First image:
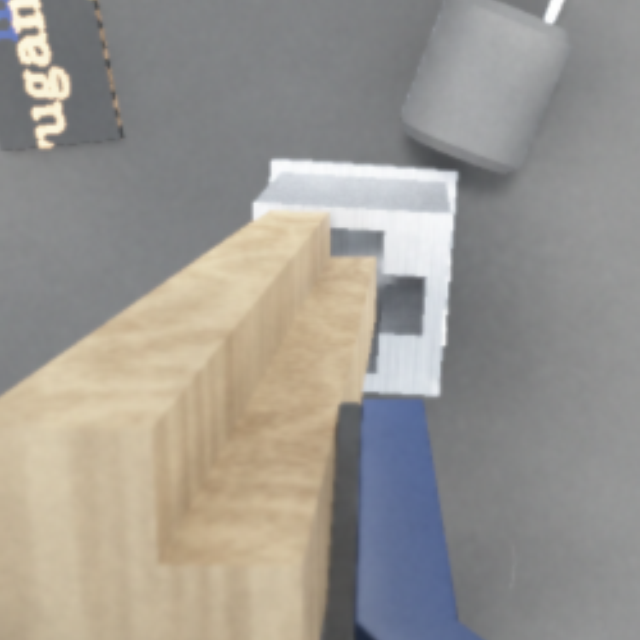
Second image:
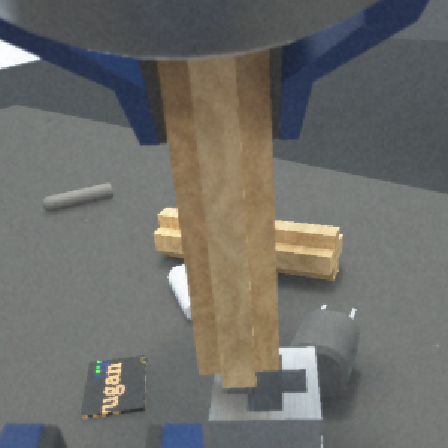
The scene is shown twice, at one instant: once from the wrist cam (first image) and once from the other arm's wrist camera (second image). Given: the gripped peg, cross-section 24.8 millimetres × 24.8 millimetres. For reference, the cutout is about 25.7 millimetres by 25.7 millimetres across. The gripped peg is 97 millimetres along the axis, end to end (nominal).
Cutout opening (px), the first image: [349, 302]
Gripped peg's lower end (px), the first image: [299, 286]
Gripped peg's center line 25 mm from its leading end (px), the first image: [276, 322]
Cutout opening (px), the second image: [265, 381]
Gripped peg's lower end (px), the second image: [239, 363]
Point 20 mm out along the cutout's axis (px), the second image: [262, 330]
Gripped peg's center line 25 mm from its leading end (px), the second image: [233, 291]
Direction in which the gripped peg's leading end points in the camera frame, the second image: [0.05, 0.85, 0.53]
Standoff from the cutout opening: 4.3 mm
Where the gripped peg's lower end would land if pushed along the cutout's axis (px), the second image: [240, 374]
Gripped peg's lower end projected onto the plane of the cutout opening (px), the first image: [303, 278]

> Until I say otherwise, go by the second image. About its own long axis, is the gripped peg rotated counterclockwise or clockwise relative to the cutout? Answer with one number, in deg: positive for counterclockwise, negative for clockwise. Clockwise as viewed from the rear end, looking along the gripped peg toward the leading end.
3

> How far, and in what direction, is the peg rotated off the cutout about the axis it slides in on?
3 degrees counterclockwise

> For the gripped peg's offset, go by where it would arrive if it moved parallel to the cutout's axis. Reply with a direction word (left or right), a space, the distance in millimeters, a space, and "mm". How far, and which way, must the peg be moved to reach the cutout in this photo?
right 7.6 mm

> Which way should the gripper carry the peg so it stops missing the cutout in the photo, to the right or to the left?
It should carry it to the right.

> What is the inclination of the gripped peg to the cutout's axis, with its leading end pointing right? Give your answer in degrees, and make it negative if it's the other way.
0

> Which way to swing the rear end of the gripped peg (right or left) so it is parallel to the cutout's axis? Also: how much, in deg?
0°

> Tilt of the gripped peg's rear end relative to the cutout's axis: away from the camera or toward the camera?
Away

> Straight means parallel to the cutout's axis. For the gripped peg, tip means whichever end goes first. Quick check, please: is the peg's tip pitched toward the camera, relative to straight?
Yes

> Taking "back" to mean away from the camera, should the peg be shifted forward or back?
forward

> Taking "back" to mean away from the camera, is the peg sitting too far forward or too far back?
too far back
